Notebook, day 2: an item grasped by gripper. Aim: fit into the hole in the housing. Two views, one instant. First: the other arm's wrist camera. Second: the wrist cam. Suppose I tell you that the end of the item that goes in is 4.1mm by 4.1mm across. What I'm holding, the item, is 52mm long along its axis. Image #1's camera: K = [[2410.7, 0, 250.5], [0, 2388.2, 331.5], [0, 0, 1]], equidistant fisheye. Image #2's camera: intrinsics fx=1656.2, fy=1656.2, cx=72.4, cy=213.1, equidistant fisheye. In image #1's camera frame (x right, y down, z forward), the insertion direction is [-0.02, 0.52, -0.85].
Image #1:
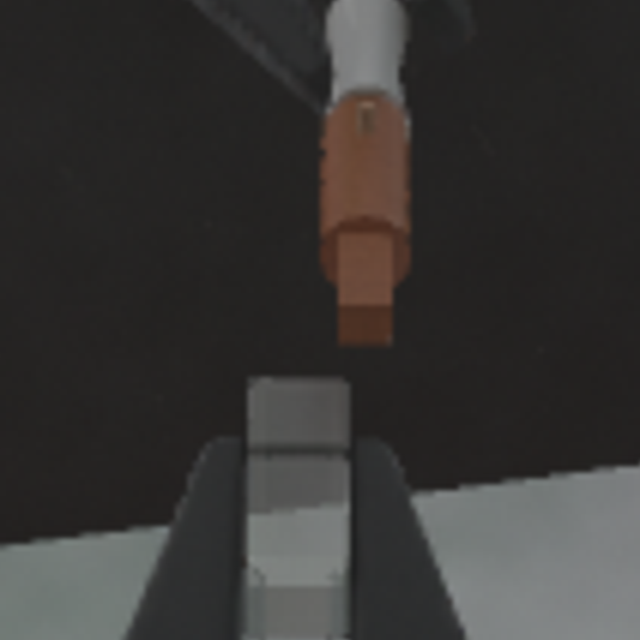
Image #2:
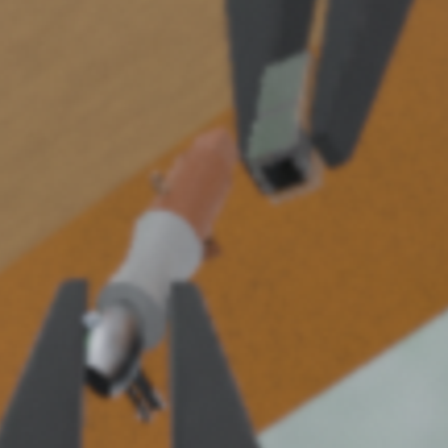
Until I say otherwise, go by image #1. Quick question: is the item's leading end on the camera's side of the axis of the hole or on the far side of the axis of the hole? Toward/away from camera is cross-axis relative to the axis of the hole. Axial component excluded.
camera's side

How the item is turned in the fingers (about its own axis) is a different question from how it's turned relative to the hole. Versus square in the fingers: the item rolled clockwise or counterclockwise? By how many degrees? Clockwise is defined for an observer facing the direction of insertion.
Unclear from this view: somewhere between 16 degrees counterclockwise and 48 degrees counterclockwise. A closer look or another angle would help.

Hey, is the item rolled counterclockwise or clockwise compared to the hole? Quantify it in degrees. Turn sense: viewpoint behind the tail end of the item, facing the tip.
Can't tell exactly from this view: probably between 13 degrees clockwise and 19 degrees counterclockwise. A closer look or another angle would help.

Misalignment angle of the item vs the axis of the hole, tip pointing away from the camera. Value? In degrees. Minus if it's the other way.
9

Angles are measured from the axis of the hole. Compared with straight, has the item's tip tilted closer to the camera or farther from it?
Farther from the camera.

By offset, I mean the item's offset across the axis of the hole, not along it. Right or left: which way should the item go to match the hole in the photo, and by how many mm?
Left, 5 mm

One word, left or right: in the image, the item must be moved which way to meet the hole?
left
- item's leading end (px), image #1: (364, 325)
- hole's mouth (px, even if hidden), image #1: (297, 416)
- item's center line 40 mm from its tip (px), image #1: (366, 31)
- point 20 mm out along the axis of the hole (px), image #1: (298, 282)
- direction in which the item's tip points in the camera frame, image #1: [-0.04, 0.65, -0.76]
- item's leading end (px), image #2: (218, 144)
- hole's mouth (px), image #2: (283, 175)
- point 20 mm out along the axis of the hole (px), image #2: (265, 273)
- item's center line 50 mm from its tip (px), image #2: (104, 368)
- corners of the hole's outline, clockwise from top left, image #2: (258, 167), (290, 154), (307, 182), (276, 194)
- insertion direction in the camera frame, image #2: [0.21, -0.59, 0.78]
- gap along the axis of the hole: 0 mm
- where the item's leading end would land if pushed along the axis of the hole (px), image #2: (219, 142)
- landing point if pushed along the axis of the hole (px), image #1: (365, 328)
